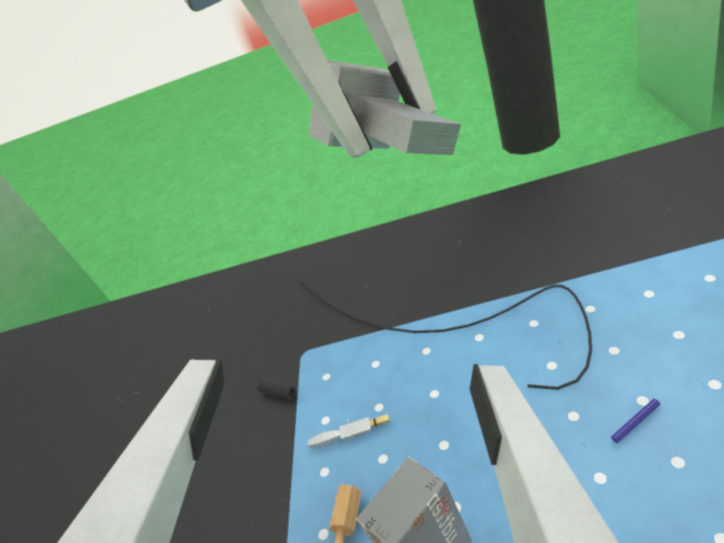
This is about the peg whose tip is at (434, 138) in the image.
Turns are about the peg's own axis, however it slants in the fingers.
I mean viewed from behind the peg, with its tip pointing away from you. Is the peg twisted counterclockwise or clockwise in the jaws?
counterclockwise
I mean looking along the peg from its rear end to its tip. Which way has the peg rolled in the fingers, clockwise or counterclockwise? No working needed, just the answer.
counterclockwise
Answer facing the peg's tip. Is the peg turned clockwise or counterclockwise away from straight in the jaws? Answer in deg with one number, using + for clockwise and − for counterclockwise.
32
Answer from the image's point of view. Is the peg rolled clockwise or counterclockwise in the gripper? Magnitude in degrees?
clockwise, 32 deg
